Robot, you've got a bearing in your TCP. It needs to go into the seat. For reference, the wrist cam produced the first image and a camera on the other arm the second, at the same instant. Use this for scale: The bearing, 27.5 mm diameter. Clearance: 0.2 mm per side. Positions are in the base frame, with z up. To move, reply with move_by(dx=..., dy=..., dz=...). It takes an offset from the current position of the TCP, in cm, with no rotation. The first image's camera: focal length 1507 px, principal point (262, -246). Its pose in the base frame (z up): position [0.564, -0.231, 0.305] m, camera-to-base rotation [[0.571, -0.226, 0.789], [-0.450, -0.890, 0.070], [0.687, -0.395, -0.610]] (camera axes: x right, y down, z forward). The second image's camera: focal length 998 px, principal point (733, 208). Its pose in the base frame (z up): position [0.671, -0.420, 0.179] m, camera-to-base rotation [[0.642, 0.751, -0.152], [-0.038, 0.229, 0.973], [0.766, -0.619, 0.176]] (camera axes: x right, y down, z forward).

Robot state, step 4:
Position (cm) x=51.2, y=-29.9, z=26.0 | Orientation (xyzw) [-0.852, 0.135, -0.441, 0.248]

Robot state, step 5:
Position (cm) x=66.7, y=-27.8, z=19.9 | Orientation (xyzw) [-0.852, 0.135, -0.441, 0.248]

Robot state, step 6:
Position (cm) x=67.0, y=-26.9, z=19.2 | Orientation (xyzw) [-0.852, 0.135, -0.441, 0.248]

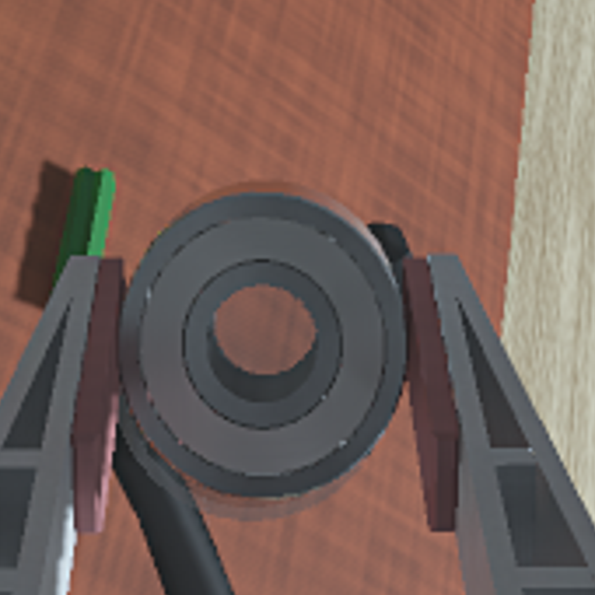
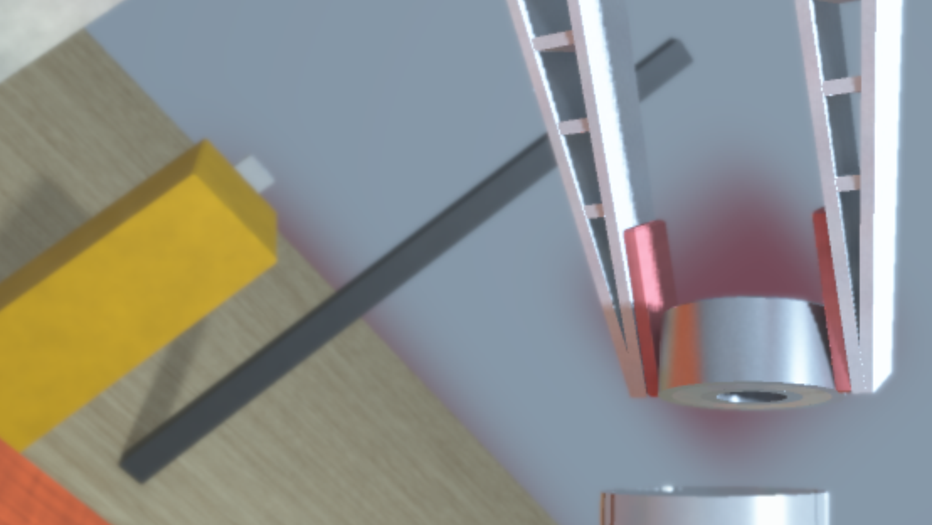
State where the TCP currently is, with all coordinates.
x=67.0, y=-26.9, z=19.2
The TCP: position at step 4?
x=51.2, y=-29.9, z=26.0
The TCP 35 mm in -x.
move_by(dx=-3.5, dy=0.0, dz=0.0)
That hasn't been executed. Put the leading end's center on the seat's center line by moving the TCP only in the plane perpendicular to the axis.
move_by(dx=-0.4, dy=-0.8, dz=-0.4)
